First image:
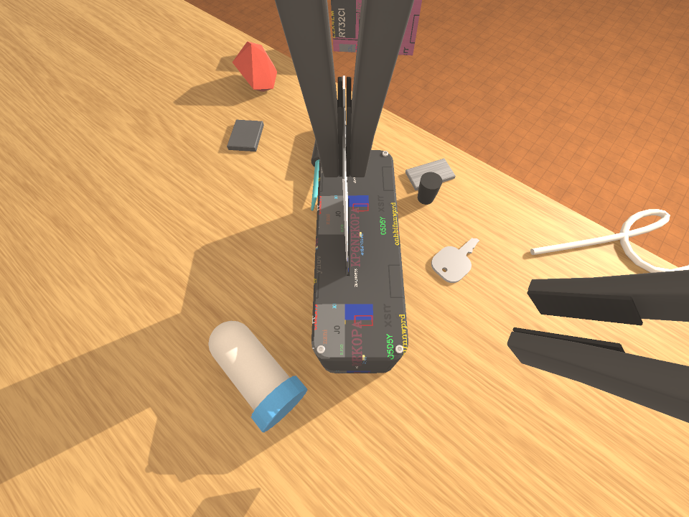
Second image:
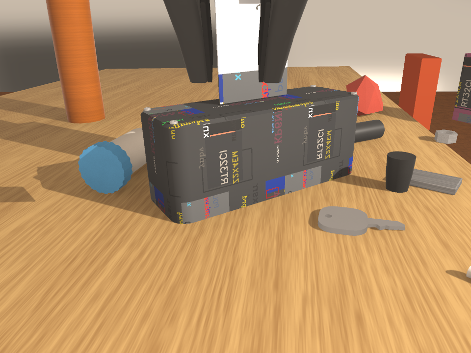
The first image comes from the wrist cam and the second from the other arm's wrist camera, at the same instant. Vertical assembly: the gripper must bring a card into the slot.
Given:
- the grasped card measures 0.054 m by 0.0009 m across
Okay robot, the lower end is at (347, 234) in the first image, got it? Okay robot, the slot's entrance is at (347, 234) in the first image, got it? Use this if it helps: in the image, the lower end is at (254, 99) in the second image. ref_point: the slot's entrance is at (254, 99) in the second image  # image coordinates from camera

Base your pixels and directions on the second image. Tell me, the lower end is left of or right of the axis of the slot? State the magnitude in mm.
0 mm
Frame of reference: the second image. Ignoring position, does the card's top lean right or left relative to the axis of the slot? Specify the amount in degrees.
0°
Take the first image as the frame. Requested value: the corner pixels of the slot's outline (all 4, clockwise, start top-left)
(346, 200), (348, 199), (348, 273), (346, 273)
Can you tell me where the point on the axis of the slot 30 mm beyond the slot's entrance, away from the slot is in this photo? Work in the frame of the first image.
(346, 206)
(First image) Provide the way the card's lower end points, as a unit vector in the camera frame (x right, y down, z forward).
[0.02, 0.43, 0.90]
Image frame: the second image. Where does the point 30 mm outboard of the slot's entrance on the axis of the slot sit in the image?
(254, 52)
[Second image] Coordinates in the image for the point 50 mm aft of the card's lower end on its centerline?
(253, 18)
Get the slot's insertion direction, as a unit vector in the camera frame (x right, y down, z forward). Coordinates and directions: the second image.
[0.03, 0.92, 0.38]
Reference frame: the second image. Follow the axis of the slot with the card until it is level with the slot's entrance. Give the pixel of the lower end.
(254, 99)
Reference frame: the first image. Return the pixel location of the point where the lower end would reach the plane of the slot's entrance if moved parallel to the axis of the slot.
(347, 234)
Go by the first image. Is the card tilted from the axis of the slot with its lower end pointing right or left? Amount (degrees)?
0°
